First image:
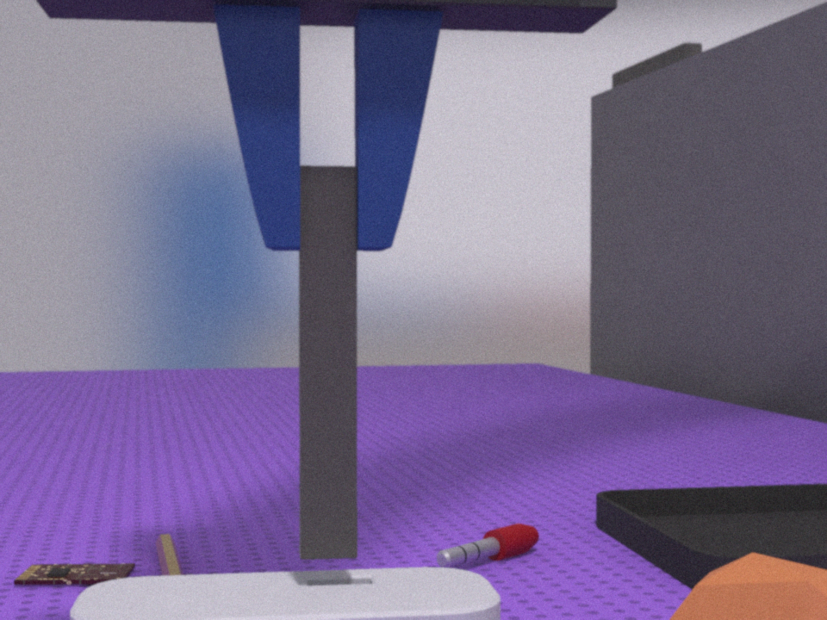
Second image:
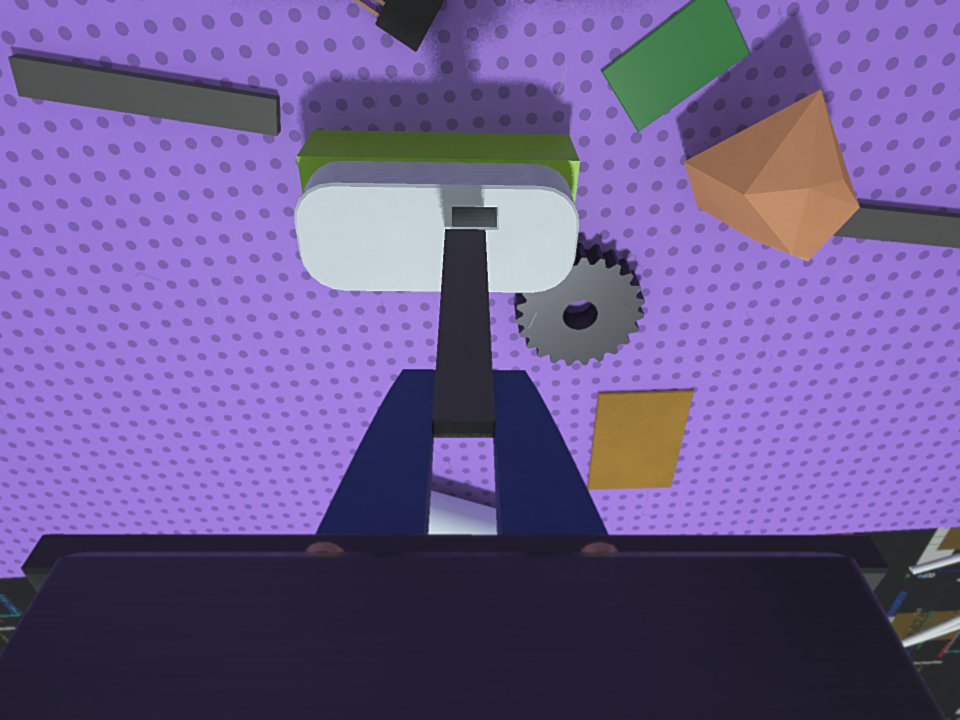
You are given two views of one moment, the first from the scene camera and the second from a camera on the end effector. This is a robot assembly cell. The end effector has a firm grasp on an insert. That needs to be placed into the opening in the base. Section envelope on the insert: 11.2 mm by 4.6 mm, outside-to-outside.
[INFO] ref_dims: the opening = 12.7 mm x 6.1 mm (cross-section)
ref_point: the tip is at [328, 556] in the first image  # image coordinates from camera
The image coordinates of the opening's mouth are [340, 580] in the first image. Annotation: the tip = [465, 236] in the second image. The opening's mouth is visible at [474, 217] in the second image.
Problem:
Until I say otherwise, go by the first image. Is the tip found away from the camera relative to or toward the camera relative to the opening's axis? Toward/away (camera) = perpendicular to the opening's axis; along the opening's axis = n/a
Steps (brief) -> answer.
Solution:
The first image: tip at [328, 556], opening at [340, 580]
The second image: tip at [465, 236], opening at [474, 217]
Let g be the gap along the axis, d the offset away from the first image's camera, and s the offset to the right in the first image
s ≈ -2.4 mm
In the first image it looks 4.6 mm out along the axis: 0.97 g + 0.24 d = 4.6
In the second image it looks 4.9 mm out along the axis: 0.42 g - 0.9 d + 0.1 s = 4.9
Solving: g = 5.5 mm, d = -3.1 mm
Answer: toward
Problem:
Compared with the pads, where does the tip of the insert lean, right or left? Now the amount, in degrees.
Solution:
0°
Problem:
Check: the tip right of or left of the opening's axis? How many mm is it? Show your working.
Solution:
Tip at [328, 556], opening at [340, 580]
Gap along the axis ≈ 5.5 mm
Pushed straight in, it lands at [328, 584]
Its miss has a component of 12.0 px left
Scale that way ≈ 5.02 px/mm
Offset = 12.0 / 5.02 = 2.4 mm
Answer: left, 2.4 mm
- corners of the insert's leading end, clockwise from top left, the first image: [299, 554], [355, 553], [357, 558], [300, 560]
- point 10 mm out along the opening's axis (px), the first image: [340, 530]
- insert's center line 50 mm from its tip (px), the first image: [327, 304]
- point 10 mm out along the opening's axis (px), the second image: [475, 233]
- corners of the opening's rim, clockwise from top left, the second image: [452, 207], [497, 207], [496, 228], [452, 227]
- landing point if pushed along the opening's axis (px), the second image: [465, 227]
